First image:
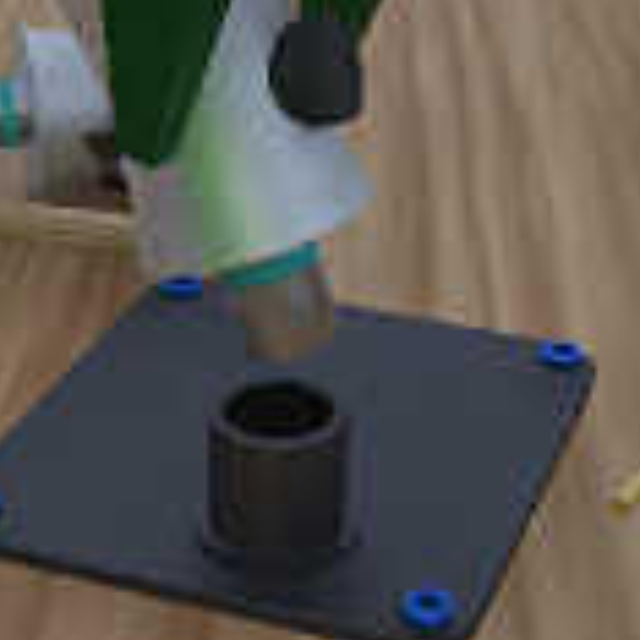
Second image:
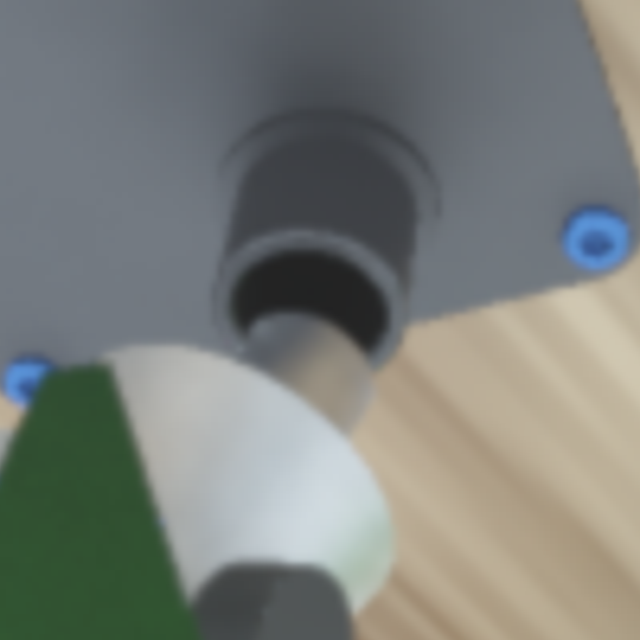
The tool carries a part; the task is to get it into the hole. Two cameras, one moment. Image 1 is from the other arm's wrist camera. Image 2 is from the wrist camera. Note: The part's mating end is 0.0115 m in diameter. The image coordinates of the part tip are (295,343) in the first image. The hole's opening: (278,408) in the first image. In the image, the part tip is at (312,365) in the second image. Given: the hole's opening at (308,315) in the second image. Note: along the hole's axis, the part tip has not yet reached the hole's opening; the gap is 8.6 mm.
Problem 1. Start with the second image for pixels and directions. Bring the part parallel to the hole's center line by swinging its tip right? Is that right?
no
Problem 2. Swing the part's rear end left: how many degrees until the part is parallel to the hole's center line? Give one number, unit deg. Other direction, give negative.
-20
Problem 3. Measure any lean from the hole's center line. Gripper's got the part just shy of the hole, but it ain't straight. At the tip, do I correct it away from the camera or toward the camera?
Away
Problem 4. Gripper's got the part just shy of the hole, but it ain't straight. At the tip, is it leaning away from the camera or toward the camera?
Toward
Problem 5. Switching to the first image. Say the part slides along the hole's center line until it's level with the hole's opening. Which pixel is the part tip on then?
(294,407)
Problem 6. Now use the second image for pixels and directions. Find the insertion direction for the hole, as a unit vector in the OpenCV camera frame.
[0.15, -0.74, 0.65]
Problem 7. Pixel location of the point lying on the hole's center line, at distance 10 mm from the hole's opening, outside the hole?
(296,389)
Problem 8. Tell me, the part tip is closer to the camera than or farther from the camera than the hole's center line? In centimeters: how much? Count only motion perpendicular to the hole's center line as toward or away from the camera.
0.16 cm closer
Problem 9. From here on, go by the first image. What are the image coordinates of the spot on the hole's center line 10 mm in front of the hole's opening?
(279,333)
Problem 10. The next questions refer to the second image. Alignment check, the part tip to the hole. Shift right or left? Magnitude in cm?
0.10 cm left
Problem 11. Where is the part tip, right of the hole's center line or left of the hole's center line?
right
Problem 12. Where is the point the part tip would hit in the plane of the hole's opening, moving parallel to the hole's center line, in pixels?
(322,302)
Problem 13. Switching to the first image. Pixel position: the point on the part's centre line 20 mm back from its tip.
(241,182)
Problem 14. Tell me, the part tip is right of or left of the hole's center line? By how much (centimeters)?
0.19 cm right
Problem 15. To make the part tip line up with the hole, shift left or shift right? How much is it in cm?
0.19 cm left
